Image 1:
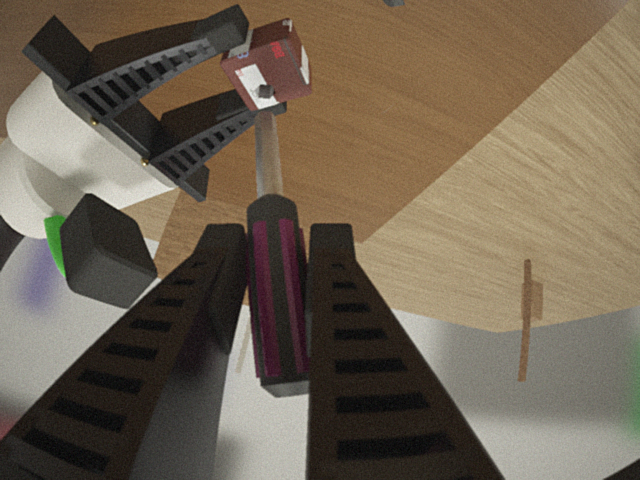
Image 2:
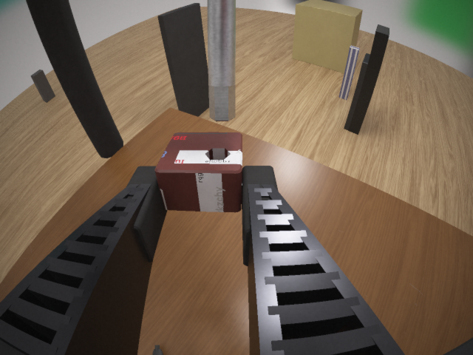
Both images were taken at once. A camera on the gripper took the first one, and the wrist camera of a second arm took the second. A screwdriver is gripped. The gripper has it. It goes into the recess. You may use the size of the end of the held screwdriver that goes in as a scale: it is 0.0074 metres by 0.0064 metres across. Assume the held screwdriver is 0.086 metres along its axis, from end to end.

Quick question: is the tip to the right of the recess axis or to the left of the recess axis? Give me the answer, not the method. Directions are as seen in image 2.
right
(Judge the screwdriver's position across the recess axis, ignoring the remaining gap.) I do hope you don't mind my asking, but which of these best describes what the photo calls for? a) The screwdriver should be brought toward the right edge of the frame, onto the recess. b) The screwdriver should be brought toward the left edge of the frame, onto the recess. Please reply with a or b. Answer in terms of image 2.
b
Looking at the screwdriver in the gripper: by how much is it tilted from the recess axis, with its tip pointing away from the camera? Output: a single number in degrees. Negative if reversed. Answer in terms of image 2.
-6
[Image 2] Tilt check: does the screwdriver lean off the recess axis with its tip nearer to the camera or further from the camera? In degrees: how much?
nearer, 6°
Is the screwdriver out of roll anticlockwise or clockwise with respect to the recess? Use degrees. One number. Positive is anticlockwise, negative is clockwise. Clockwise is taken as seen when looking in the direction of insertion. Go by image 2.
+2
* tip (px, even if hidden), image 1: [265, 117]
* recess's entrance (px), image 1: [264, 91]
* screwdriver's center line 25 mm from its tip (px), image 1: [268, 174]
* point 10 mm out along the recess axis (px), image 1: [262, 110]
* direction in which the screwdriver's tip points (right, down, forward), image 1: [-0.15, -0.89, 0.42]
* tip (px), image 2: [222, 118]
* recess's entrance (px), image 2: [217, 153]
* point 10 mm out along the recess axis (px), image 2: [216, 124]
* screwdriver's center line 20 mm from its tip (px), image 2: [221, 48]
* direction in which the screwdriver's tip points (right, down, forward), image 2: [0.00, 0.86, 0.51]
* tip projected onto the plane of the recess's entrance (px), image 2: [223, 153]
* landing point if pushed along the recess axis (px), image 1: [267, 95]
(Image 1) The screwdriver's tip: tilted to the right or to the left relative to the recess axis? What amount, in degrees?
left, 6°
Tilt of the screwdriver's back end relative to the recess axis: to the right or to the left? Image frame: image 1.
right
